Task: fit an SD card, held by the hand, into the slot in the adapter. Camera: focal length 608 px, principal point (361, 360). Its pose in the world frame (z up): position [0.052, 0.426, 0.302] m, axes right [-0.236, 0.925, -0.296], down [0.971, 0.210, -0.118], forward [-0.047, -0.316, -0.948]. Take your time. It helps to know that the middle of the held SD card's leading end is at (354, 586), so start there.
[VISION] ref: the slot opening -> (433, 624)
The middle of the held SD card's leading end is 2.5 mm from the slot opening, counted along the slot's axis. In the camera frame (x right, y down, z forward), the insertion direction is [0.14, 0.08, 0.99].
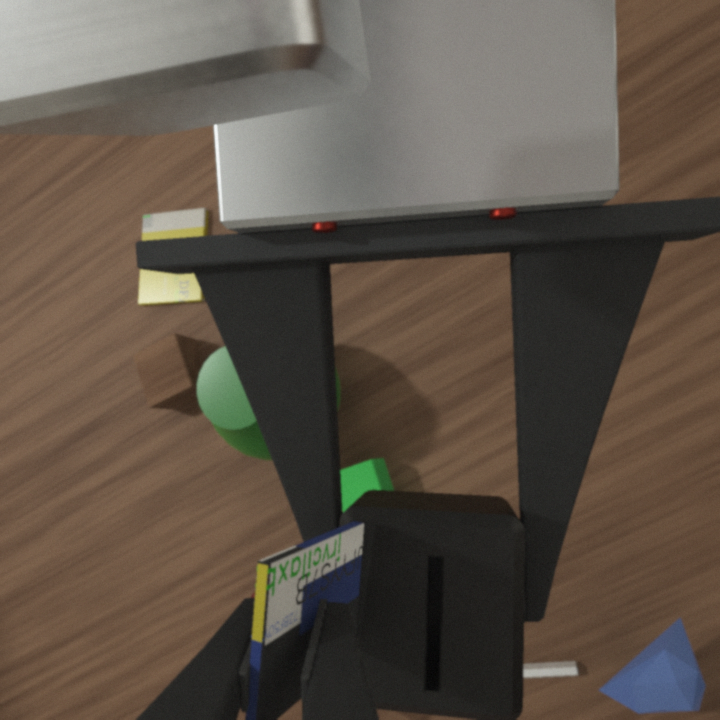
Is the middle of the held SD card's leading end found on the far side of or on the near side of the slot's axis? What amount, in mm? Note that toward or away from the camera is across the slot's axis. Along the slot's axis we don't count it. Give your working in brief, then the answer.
Leading end at (354, 586), slot at (433, 624)
Gap along the axis ≈ 2.5 mm
Pushed straight in, it lands at (356, 582)
Its miss has a component of 13.6 px to the near side
Scale that way ≈ 5.34 px/mm
Offset = 13.6 / 5.34 = 2.5 mm
So: 2.5 mm to the near side

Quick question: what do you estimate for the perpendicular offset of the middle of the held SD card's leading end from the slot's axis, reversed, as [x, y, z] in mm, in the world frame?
[3.4, 15.7, -2.5]

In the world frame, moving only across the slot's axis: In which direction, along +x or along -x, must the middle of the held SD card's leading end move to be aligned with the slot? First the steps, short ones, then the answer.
Move right ≈ 16.1 mm, along [0.05, 0.99, -0.16]
Move to the far side ≈ 2.6 mm, along [1.00, -0.05, 0.01]
x: 16.1 × 0.05 + 2.6 × 1.0 = 3.4 mm
So: +x

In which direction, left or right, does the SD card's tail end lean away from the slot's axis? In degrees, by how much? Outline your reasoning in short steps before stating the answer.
Leading end at (354, 586)
30 mm back along its center line: (264, 643)
If it were straight, that would be at (321, 646)
The difference has a component of 56.8 px left
At about 7.03 px/mm, that's 56.8 / 7.03 = 8.1 mm
Its tail end leans asin(8.1 / 30) = 16° that way, so its leading end points right
So: 16° left

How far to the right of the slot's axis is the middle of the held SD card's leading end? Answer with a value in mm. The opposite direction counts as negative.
-16.1

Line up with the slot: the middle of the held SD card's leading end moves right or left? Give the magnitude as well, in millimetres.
16.1 mm right

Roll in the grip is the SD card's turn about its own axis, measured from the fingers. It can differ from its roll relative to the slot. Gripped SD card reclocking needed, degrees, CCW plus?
+3°

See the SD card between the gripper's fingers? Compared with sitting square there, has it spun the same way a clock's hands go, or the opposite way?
It has spun the same way as a clock's hands, by 3°.

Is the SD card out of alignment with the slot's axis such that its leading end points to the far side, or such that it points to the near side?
near side

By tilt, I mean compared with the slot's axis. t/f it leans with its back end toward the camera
false

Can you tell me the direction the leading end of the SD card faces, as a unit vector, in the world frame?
[-0.08, 0.12, -0.99]

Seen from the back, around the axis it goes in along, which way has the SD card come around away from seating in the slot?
Clockwise
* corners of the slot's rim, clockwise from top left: (428, 557), (442, 558), (439, 692), (425, 691)
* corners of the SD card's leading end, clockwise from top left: (354, 521), (364, 522), (354, 652), (344, 649)
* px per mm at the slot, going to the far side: 5.4
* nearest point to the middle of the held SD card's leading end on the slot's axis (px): (433, 629)
